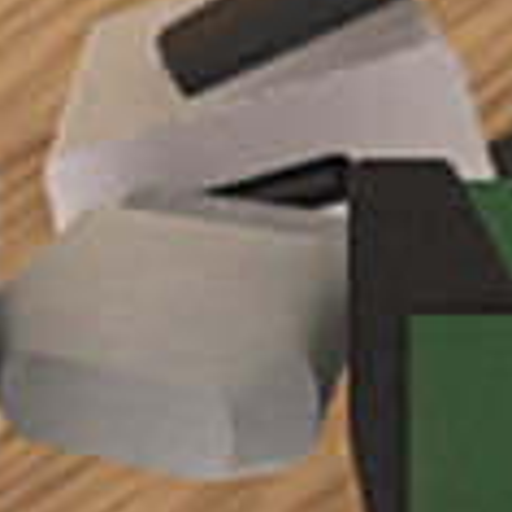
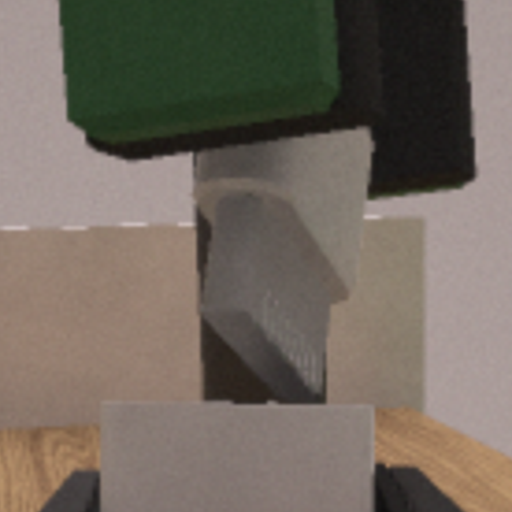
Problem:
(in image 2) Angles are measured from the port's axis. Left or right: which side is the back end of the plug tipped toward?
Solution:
Right
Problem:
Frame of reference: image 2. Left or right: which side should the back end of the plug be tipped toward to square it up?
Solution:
Left
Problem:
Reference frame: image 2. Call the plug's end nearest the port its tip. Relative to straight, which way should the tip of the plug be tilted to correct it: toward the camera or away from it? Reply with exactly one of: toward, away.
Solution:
away
